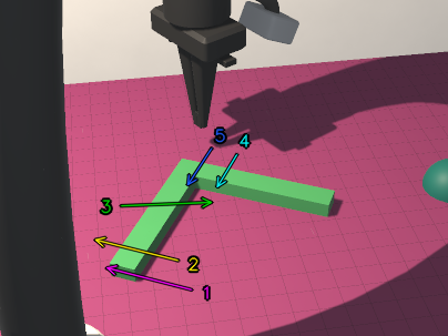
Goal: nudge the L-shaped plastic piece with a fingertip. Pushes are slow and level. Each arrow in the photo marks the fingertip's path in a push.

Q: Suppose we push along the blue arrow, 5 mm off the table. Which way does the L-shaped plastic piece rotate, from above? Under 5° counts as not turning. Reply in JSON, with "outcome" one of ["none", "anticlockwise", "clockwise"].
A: {"outcome": "anticlockwise"}
